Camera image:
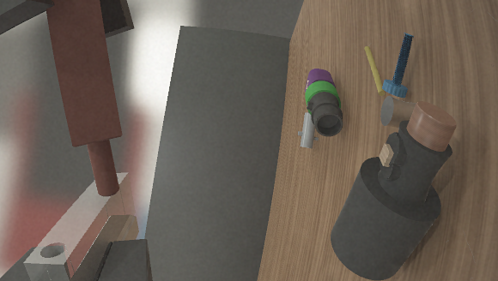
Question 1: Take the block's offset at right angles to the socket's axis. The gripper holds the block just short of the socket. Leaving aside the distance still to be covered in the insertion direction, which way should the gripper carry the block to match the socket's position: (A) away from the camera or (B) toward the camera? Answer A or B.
B
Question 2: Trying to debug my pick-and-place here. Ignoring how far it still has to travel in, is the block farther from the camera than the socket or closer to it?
Farther
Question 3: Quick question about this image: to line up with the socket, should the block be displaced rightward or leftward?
It should be displaced leftward.
